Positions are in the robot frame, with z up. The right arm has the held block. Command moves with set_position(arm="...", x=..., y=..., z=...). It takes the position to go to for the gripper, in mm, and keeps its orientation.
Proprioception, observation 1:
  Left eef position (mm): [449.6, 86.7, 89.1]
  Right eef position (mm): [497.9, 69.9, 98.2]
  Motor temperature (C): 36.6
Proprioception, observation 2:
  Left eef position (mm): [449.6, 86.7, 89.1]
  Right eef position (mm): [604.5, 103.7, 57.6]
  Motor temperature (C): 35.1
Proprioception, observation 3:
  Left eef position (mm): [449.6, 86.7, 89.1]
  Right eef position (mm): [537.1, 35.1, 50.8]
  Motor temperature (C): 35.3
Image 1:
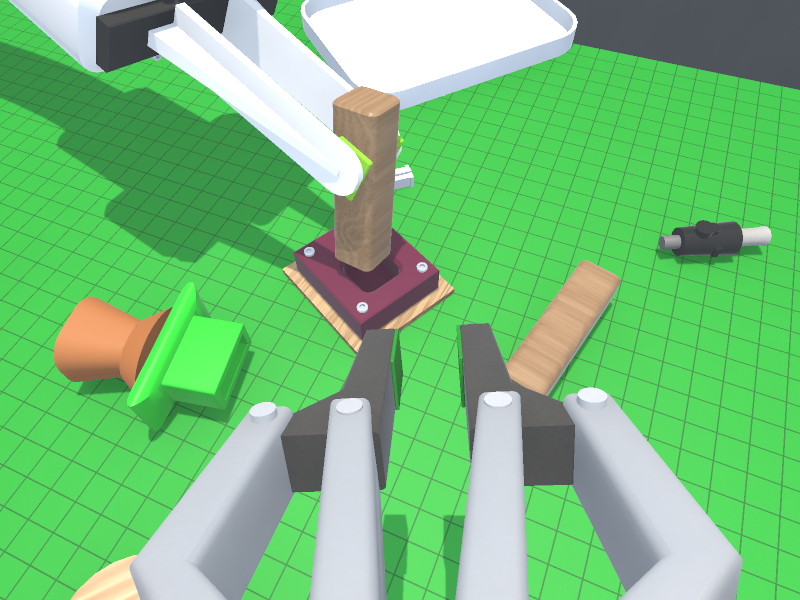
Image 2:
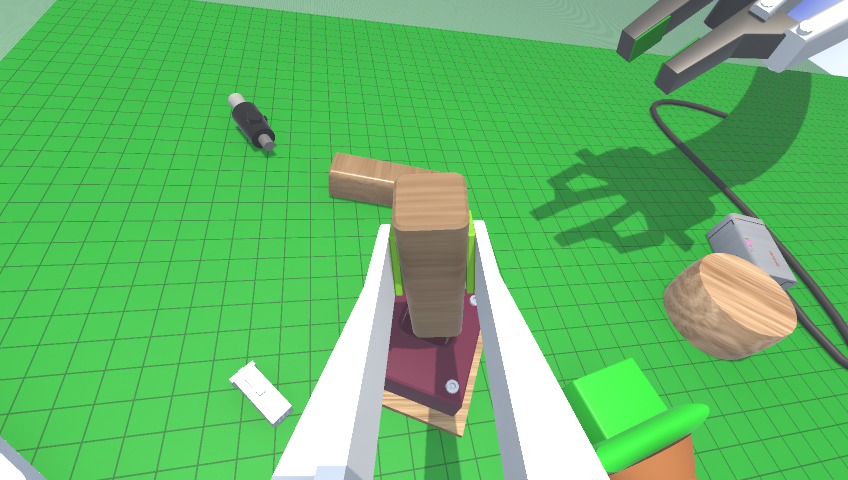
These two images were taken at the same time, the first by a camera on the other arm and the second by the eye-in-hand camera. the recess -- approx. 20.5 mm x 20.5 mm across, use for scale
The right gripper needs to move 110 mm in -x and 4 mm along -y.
set_position(arm="right", x=427.1, y=31.1, z=50.8)
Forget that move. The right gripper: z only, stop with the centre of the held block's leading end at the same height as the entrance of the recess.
set_position(arm="right", x=537.1, y=35.1, z=43.2)
